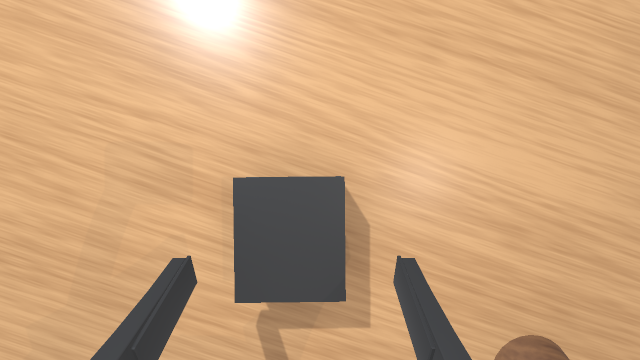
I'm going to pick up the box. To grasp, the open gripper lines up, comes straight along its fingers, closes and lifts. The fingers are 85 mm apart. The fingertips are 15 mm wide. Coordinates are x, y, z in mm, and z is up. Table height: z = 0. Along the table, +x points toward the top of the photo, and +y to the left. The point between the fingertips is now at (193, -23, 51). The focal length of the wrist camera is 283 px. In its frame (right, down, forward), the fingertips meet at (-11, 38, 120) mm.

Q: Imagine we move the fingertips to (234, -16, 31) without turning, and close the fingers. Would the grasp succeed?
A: Yes

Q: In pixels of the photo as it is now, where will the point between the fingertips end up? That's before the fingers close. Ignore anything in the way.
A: (282, 173)

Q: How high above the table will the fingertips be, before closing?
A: 31 mm
